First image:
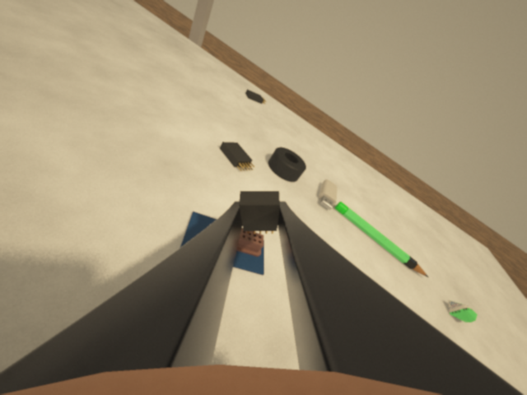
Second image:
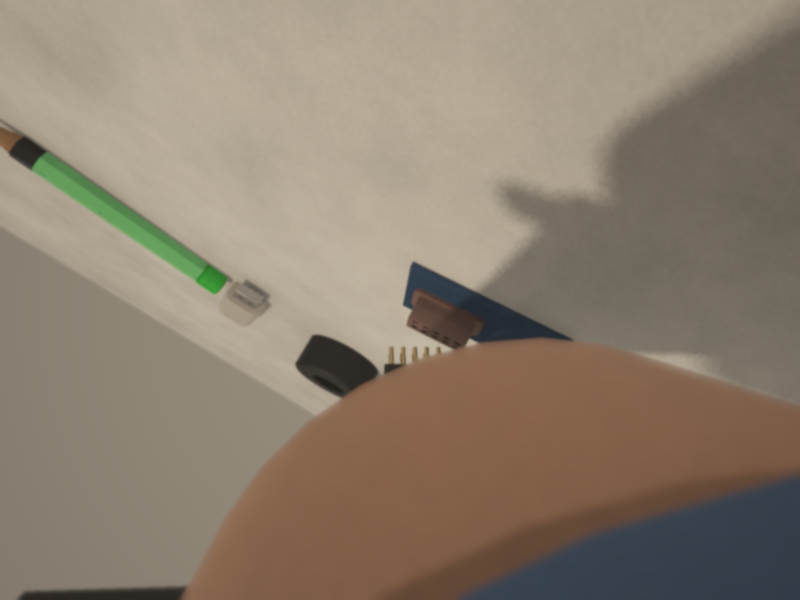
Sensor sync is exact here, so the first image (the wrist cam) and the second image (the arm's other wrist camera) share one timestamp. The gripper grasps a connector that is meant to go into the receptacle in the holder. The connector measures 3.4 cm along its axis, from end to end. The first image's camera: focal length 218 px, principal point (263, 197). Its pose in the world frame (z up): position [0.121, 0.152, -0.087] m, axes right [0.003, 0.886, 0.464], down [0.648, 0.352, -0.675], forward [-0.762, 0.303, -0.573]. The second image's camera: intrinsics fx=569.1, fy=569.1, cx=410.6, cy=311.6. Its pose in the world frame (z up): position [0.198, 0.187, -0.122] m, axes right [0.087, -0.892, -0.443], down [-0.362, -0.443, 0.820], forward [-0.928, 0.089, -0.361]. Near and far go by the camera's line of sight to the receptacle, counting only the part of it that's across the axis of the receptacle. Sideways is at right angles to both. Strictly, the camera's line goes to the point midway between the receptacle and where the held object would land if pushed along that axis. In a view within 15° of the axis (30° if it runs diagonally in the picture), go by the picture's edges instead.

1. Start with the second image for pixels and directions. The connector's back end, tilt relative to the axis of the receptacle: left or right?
right
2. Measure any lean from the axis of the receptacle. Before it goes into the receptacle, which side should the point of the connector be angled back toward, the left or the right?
It should be angled back toward the right.
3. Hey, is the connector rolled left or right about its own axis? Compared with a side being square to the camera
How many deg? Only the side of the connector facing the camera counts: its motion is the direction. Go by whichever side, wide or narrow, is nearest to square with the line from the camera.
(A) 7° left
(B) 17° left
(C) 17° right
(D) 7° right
D
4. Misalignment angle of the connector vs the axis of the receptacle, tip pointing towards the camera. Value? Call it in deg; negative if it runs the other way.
-18
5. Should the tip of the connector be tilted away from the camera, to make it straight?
No
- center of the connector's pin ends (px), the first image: (260, 230)
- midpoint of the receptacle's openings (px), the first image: (249, 235)
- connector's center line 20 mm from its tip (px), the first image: (259, 212)
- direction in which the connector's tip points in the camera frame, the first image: [0.00, 0.56, 0.83]
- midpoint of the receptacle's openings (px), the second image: (435, 335)
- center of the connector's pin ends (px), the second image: (414, 350)
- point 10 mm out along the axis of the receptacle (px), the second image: (420, 363)
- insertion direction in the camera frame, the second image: [0.44, -0.82, 0.36]
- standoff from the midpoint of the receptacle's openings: 7.4 mm
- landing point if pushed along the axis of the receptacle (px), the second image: (425, 330)
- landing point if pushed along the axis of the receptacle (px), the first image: (254, 237)
